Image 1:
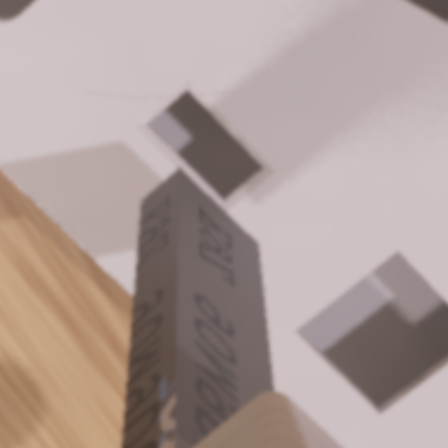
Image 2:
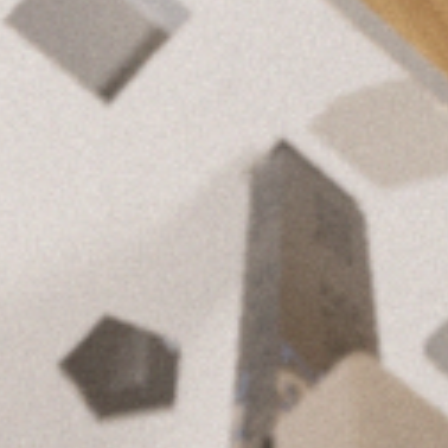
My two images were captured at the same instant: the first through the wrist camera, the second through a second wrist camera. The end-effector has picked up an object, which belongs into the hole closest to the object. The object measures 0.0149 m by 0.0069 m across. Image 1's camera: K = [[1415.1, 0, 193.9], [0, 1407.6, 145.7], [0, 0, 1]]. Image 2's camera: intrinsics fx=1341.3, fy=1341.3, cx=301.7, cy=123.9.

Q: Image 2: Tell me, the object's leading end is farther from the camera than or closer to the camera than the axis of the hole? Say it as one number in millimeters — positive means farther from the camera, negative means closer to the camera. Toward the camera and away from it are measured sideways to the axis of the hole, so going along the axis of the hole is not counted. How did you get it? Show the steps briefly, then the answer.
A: Image 2: tip at [308, 194], hole at [305, 190]
Image 1: tip at [200, 218], hole at [205, 149]
Let g be the gap along the axis, d the offset away from image 2's camera, and s the offset to the right in image 2
s ≈ 0.4 mm
In image 2 it looks 0.4 mm out along the axis: 0.41 g + 0.91 d = 0.4
In image 1 it looks 9.1 mm out along the axis: 0.37 g - 0.92 d - 0.1 s = 9.1
Solving: g = 12.2 mm, d = -5.0 mm
Answer: -5.0

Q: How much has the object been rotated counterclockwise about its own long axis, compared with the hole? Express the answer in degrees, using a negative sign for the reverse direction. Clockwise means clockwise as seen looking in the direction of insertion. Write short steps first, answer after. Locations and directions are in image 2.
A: Across its tip, its midline runs from [272, 165] to [343, 222]
Matched to the hole, that would run from [273, 164] to [343, 223]
So it's rolled about 1° counterclockwise
Answer: 1

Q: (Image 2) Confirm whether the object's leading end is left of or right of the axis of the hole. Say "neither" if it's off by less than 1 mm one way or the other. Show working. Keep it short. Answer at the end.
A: Tip at [308, 194], hole at [305, 190]
Gap along the axis ≈ 12.1 mm
Pushed straight in, it lands at [307, 159]
Its miss has a component of 3.0 px right
Scale that way ≈ 6.88 px/mm
Offset = 3.0 / 6.88 = 0.4 mm
Answer: neither
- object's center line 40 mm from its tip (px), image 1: [203, 379]
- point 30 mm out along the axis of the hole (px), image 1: [208, 244]
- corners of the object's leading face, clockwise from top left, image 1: [151, 197], [179, 173], [248, 239], [220, 263]
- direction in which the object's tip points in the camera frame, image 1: [0.00, -0.37, 0.93]
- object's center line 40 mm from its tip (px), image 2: [311, 347]
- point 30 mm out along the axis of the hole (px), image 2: [306, 290]
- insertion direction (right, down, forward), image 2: [0.00, -0.37, 0.93]
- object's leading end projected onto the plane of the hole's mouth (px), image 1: [199, 182]

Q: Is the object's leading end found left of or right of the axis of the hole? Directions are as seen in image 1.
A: left

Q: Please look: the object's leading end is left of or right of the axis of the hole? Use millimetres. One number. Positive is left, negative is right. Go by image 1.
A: 0.9
